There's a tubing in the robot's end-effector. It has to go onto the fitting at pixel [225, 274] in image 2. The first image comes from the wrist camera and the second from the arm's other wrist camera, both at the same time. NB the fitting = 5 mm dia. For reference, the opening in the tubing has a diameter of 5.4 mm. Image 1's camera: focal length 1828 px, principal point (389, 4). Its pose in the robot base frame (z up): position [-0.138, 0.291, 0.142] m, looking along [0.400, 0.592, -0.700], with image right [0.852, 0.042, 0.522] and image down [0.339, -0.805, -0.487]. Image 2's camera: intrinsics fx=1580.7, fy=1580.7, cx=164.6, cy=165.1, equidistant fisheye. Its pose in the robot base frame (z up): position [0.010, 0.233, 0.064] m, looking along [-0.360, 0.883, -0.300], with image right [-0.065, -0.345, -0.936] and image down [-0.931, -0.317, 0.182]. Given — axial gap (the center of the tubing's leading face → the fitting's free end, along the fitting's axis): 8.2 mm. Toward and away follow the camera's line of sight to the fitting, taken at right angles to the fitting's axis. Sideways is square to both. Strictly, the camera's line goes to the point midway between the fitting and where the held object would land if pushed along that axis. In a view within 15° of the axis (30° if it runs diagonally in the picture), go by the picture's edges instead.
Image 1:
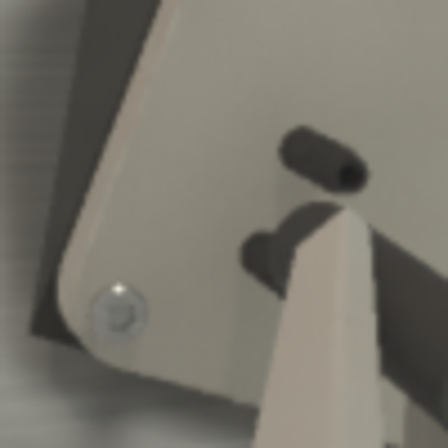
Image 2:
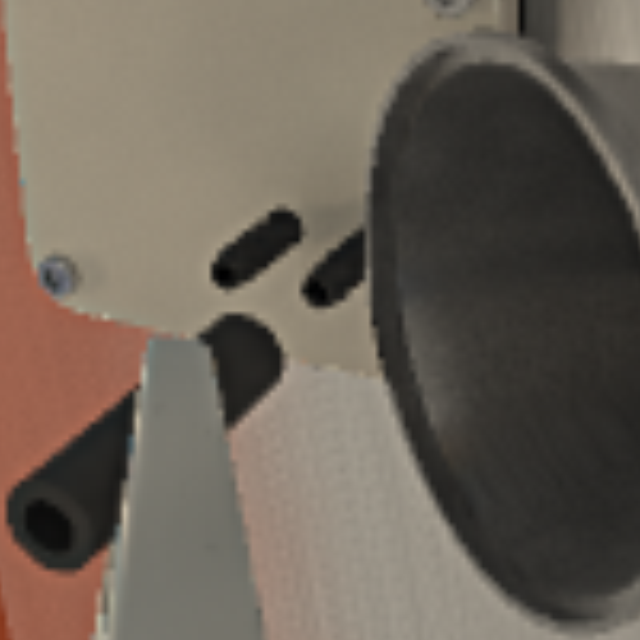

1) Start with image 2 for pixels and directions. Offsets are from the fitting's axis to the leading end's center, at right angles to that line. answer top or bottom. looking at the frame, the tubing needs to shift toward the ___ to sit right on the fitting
top
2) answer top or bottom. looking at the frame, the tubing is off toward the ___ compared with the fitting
bottom
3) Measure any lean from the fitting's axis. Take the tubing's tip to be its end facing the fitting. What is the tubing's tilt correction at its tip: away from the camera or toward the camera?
The tip needs 2.7° toward the camera.
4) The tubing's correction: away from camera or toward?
Away from the camera.
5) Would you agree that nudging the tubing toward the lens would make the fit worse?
Yes
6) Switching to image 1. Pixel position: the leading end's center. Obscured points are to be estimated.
(315, 250)
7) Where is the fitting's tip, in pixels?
(350, 176)
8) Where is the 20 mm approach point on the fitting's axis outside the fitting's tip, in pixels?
(434, 220)
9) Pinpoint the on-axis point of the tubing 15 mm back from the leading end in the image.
(378, 298)
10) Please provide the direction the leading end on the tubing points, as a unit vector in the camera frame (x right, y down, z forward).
[-0.40, -0.15, 0.90]
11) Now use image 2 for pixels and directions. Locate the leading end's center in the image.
(245, 353)
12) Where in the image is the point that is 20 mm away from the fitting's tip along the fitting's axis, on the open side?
(126, 351)
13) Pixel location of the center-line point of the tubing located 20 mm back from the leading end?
(150, 437)
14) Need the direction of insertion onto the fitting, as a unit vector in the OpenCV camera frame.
[0.53, -0.34, 0.78]
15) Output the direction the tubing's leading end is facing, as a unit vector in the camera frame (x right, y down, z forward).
[0.50, -0.32, 0.81]
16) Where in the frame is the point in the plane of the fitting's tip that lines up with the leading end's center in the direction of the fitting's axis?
(281, 321)
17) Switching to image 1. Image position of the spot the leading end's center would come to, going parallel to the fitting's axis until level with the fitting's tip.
(285, 230)
